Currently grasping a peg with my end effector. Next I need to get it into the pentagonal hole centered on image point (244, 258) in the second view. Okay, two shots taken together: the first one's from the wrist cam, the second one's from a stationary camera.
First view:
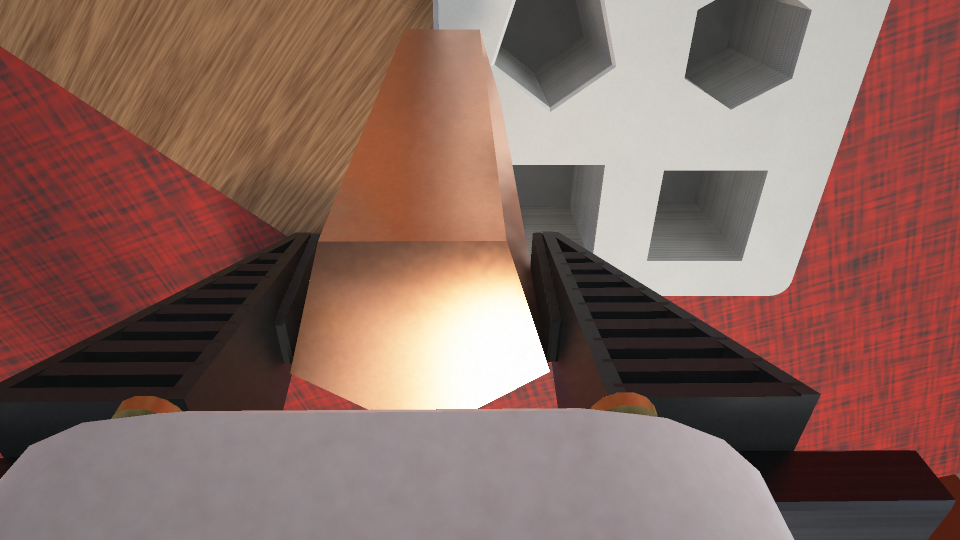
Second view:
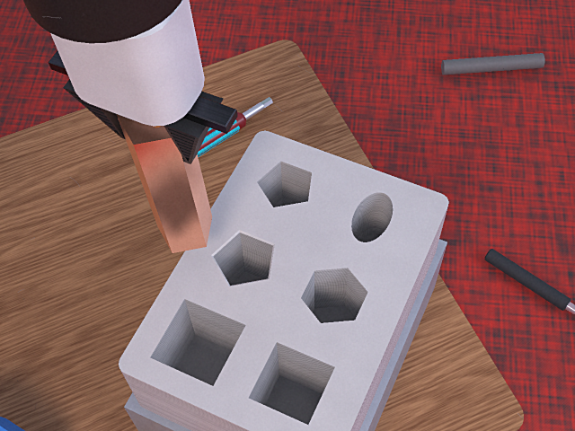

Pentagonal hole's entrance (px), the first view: (555, 44)
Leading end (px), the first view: (443, 81)
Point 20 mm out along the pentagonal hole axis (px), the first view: (564, 58)
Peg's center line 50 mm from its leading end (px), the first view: (436, 148)
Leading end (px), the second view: (186, 229)
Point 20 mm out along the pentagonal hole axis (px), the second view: (242, 242)
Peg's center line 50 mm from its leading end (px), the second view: (172, 185)
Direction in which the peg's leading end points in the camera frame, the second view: [0.04, 0.49, 0.87]
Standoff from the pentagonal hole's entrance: 20.7 mm
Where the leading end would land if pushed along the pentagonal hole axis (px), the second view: (190, 246)
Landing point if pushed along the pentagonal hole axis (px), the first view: (445, 65)
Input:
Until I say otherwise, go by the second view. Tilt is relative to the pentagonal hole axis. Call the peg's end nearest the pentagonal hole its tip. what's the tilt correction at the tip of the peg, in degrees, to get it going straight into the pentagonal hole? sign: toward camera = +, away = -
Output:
+2°
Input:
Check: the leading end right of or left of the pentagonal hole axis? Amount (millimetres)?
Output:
Left, 30.9 mm
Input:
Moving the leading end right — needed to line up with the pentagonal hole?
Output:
Yes
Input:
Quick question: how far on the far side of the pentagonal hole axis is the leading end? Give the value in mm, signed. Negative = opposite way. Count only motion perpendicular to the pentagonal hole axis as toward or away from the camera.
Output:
15.7
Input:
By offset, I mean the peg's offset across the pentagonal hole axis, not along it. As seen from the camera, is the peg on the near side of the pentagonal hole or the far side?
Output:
far
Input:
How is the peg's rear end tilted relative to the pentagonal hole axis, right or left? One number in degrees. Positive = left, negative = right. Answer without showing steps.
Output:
1
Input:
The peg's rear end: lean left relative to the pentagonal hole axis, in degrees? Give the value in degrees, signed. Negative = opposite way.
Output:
1
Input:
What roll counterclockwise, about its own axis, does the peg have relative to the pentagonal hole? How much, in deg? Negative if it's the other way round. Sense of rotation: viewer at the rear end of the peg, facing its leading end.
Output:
0
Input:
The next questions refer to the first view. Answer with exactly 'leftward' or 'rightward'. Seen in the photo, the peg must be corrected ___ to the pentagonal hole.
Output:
rightward
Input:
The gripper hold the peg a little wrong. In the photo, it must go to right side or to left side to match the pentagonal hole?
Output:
Right side
